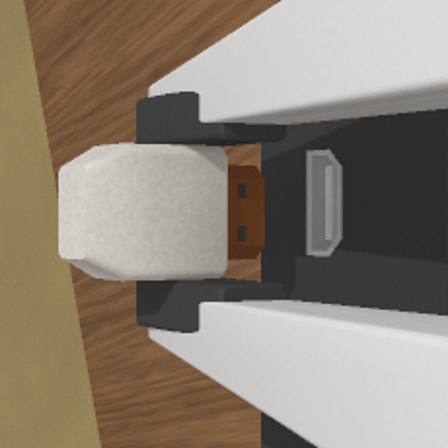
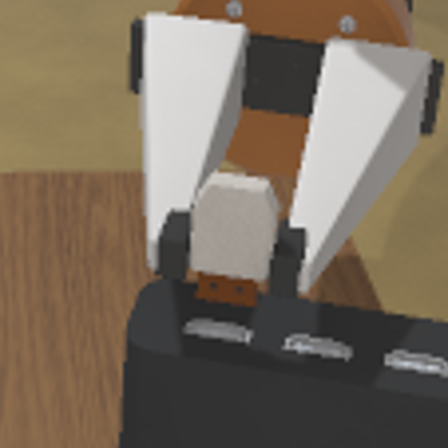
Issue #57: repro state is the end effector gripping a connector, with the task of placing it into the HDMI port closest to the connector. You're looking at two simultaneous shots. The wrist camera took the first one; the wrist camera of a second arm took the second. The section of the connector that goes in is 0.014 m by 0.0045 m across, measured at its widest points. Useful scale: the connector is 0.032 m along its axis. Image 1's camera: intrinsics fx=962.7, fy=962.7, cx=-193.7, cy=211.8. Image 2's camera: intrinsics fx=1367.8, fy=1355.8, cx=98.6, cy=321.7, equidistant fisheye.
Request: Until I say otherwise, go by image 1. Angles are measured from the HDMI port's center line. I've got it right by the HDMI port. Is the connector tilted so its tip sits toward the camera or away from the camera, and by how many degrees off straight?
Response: Tip away from the camera, 2°
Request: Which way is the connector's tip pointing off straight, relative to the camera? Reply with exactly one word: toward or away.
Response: away
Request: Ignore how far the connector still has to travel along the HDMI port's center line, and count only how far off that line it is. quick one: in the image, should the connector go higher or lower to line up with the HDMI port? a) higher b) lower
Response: a
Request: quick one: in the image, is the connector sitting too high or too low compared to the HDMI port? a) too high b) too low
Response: b
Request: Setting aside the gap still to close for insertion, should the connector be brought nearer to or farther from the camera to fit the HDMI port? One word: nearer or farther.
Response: nearer
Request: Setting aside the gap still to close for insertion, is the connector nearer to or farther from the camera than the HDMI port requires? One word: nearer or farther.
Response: farther
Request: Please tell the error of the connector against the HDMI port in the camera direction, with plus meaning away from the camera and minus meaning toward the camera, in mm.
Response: +1.9 mm
